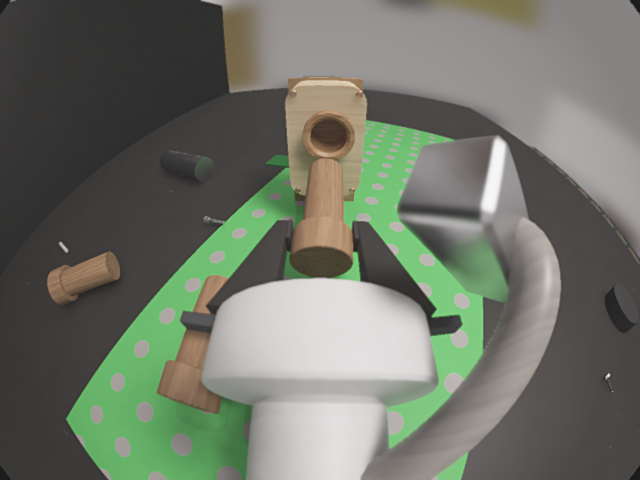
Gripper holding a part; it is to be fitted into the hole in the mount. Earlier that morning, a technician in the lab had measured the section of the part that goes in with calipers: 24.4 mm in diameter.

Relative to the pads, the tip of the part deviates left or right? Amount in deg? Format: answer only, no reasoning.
2° right

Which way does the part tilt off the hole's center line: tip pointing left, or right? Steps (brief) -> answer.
Tip at (325, 172)
50 mm back along its center line: (323, 226)
If it were straight, that would be at (326, 214)
The difference has a component of 4.3 px left
At about 1.78 px/mm, that's 4.3 / 1.78 = 2.4 mm
Its back end leans asin(2.4 / 50) = 3° that way, so its tip points right
Answer: right

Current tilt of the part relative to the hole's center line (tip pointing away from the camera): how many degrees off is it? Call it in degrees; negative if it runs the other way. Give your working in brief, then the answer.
If it were straight, the part would be seen about 27° from end-on
It's seen about 38° from end-on
Its back end leans 38 - 27 = 11° away from the camera, so its tip points towards the camera
Answer: -11

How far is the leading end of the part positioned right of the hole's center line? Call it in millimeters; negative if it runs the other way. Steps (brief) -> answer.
Tip at (325, 172), hole at (328, 137)
Gap along the axis ≈ 3.8 mm
Pushed straight in, it lands at (325, 169)
Its miss has a component of 4.5 px left
Scale that way ≈ 1.43 px/mm
Offset = 4.5 / 1.43 = 3.1 mm
Answer: -3.1

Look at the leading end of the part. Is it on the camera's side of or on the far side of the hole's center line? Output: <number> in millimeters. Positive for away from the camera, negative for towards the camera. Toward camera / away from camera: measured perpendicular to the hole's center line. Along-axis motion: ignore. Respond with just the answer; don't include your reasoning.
24.9

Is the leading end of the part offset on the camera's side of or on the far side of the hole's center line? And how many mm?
24.9 mm to the far side
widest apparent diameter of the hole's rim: 37 px
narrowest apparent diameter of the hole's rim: 34 px
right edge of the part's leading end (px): (342, 172)
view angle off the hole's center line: 19°
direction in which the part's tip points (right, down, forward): [0.05, -0.81, 0.59]
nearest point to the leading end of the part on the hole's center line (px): (328, 139)
